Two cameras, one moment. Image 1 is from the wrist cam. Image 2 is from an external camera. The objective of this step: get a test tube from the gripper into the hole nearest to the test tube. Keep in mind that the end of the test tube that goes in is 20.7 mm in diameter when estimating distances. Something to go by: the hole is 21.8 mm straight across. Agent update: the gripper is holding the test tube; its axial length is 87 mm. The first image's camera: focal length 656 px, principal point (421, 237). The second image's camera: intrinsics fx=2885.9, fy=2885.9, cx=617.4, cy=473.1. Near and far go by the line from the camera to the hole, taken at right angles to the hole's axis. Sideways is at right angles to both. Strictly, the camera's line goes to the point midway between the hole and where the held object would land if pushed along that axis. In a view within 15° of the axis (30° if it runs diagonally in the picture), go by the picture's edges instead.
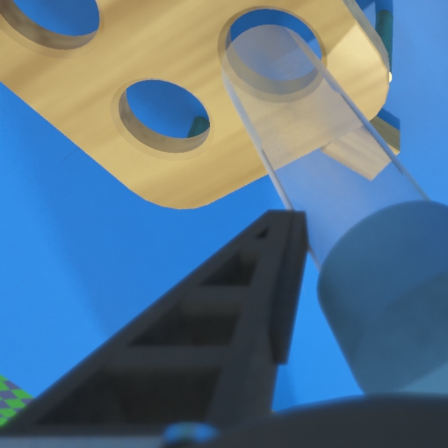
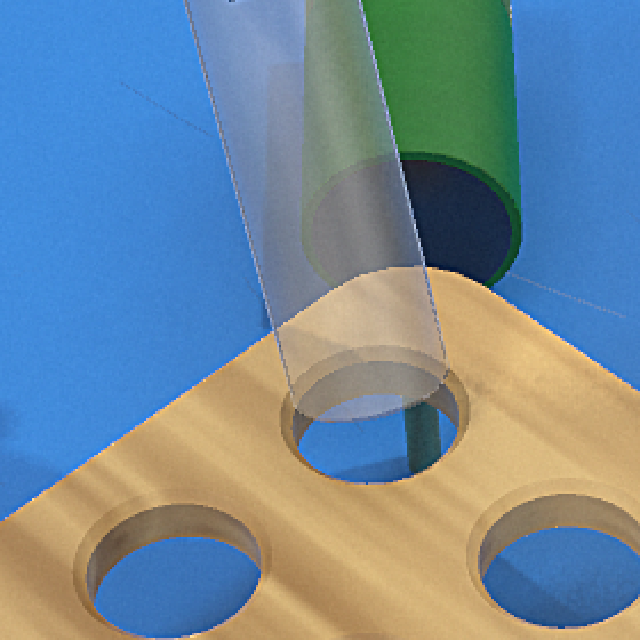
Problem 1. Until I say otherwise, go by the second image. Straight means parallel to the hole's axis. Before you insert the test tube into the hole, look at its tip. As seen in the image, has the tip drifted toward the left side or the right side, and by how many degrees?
The right side, 8 degrees
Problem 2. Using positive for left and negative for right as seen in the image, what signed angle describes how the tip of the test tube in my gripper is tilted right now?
-8°
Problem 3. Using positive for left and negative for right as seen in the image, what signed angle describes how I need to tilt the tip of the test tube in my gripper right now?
8°
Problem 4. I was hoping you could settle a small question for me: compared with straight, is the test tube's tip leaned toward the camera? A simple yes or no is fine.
Yes
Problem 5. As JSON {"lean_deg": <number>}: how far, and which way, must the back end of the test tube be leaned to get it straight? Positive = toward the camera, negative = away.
{"lean_deg": 24}
